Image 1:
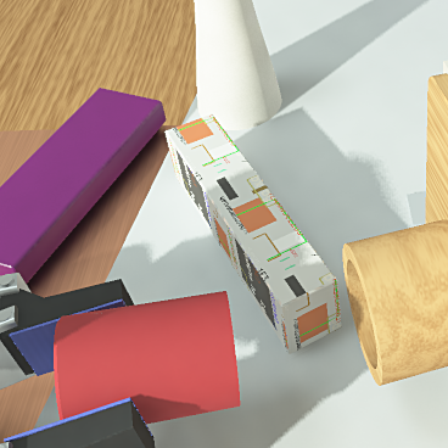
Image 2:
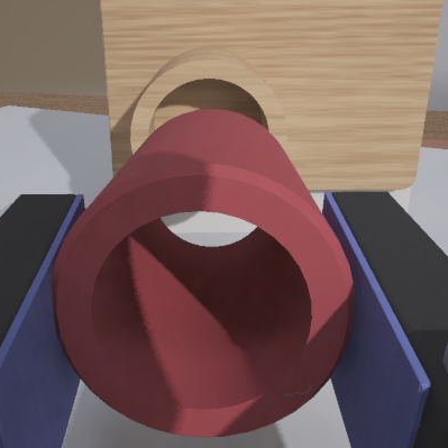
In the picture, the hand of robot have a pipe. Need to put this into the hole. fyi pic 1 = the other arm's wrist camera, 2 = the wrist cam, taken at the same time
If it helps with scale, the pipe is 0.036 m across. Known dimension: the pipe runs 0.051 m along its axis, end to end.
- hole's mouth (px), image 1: (361, 313)
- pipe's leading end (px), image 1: (232, 347)
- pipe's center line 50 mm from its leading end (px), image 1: (66, 376)
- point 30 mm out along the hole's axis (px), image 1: (272, 337)
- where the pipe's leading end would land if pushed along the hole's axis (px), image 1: (361, 313)
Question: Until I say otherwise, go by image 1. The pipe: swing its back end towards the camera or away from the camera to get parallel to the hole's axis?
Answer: away
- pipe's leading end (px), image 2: (211, 191)
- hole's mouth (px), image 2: (208, 139)
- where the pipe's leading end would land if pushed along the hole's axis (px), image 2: (208, 139)
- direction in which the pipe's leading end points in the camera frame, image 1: [0.96, -0.11, 0.25]
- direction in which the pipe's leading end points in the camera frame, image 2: [0.04, -0.26, 0.97]
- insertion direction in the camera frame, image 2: [0.00, -0.34, 0.94]
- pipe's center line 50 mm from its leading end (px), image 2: (200, 312)
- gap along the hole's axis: 42.7 mm
